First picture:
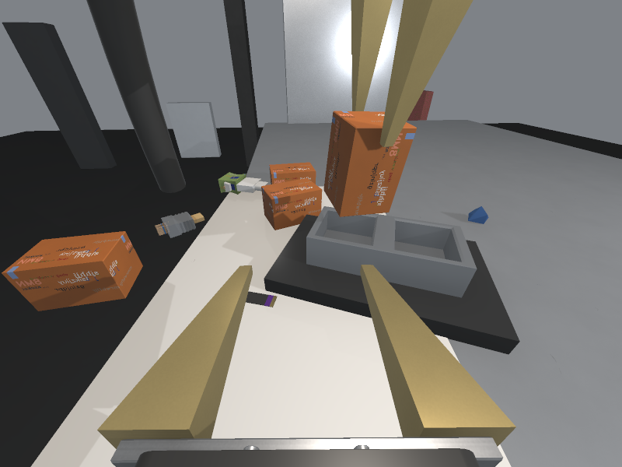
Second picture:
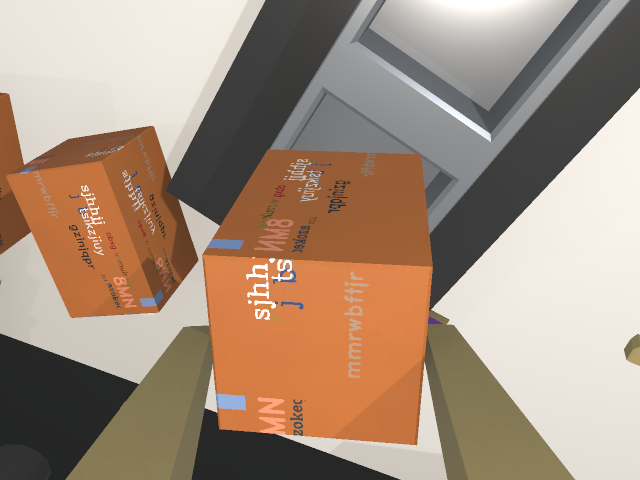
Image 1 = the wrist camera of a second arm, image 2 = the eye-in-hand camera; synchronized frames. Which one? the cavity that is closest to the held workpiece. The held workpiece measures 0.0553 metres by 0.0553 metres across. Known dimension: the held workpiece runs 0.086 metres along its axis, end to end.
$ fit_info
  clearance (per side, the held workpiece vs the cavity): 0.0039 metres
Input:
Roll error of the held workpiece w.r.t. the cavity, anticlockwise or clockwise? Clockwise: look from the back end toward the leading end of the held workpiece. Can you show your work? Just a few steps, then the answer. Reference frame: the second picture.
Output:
Across its leading end, its midline runs from (273, 217) to (414, 224)
Matched to the cavity, that would run from (282, 183) to (400, 257)
So it's rolled about 32° anticlockwise
So: anticlockwise
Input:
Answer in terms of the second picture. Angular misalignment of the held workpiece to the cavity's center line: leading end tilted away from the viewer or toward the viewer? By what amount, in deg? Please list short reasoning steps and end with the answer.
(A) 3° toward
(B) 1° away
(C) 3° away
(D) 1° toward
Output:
If it were straight, the held workpiece would be seen about 28° from end-on
It's seen about 25° from end-on
Its back end leans 28 - 25 = 3° toward the viewer, so its leading end points away from the viewer
So: C
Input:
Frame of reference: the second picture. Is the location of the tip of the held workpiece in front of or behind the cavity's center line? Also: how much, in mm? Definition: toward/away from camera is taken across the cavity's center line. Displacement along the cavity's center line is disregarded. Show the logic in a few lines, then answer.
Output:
The second picture: leading end at (342, 221), cavity at (347, 194)
The first picture: leading end at (354, 201), cavity at (347, 224)
Let g be the gap along the axis, d the offset away from the second picture's camera, and s the offset to the right in the second picture
s ≈ 2.2 mm
In the second picture it looks 9.8 mm out along the axis: 0.44 g + 0.9 d - 0.01 s = 9.8
In the first picture it looks 26.8 mm out along the axis: 0.85 g - 0.05 d - 0.52 s = 26.8
Solving: g = 32.6 mm, d = -5.0 mm
So: 5.0 mm in front
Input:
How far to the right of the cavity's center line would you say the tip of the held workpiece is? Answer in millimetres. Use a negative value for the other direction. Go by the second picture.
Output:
2.2
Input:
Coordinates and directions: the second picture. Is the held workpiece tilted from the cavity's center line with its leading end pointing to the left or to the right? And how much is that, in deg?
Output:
4° left
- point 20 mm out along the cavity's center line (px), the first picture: (348, 210)
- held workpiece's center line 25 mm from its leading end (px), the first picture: (358, 180)
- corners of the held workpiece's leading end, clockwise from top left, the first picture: (324, 191), (366, 188), (387, 212), (340, 217)
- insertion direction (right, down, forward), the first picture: [0.00, 0.83, 0.56]
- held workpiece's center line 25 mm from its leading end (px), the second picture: (336, 250)
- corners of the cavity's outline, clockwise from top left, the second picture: (324, 93), (452, 181), (367, 282), (252, 207)
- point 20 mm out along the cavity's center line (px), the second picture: (339, 215)
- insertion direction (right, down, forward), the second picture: [0.21, -0.47, 0.86]
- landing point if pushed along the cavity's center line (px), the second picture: (356, 187)
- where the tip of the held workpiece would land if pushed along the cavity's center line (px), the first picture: (351, 225)
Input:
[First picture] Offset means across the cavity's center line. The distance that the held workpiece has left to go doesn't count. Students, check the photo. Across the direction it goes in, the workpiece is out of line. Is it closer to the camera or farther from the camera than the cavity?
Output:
Closer
